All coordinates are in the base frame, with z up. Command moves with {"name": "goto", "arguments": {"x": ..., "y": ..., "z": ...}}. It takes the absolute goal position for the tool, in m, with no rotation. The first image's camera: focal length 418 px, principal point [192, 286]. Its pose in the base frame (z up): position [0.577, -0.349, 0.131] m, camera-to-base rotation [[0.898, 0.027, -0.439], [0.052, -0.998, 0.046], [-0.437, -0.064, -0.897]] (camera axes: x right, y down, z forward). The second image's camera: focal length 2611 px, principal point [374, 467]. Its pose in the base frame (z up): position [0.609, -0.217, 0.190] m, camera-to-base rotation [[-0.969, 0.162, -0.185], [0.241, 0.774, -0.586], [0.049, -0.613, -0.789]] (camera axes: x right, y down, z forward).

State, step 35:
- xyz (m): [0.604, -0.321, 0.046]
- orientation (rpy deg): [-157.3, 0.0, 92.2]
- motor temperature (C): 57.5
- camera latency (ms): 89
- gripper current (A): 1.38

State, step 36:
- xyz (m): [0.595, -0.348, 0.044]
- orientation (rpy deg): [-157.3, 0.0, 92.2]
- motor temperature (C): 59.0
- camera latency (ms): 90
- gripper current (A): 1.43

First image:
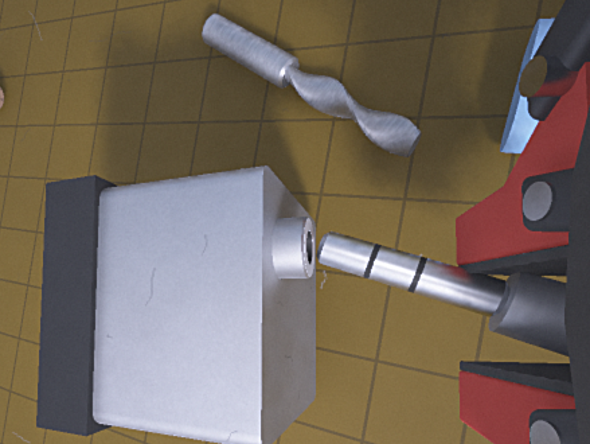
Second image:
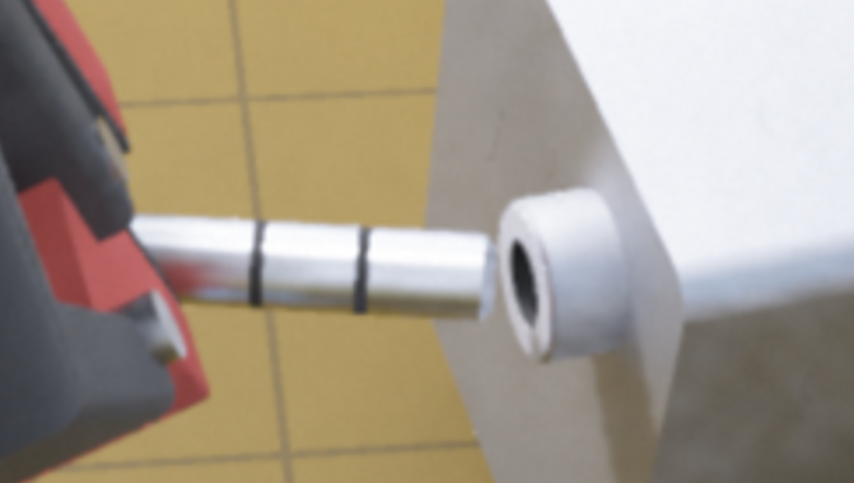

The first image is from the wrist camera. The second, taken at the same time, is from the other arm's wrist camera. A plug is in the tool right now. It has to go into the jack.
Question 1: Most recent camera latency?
90 ms
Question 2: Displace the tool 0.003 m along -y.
{"name": "goto", "arguments": {"x": 0.595, "y": -0.351, "z": 0.044}}
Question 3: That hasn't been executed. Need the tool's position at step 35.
[0.604, -0.321, 0.046]
